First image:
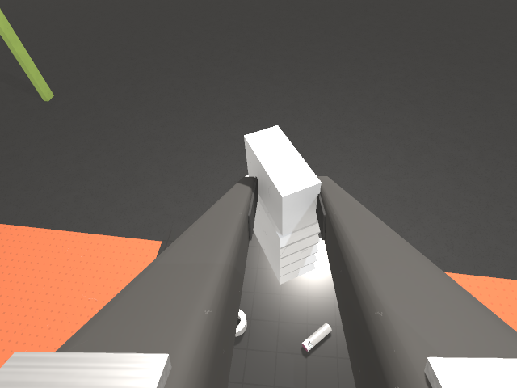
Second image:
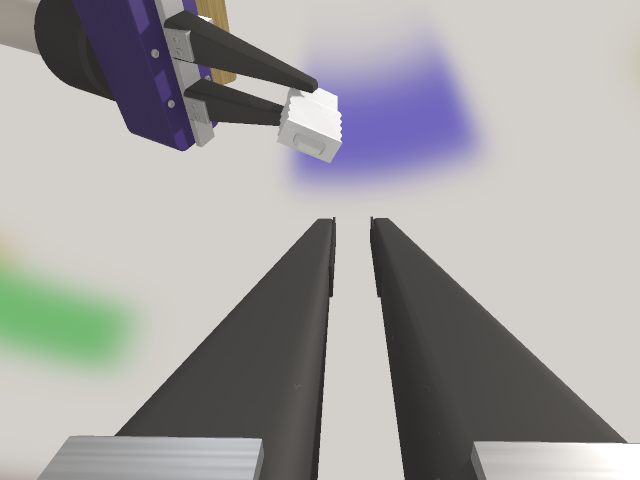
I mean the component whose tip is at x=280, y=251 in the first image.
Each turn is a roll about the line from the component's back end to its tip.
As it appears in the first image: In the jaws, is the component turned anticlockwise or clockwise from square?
anticlockwise
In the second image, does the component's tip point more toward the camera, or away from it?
toward
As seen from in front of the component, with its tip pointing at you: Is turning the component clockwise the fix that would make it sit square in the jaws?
no
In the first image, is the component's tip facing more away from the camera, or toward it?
away
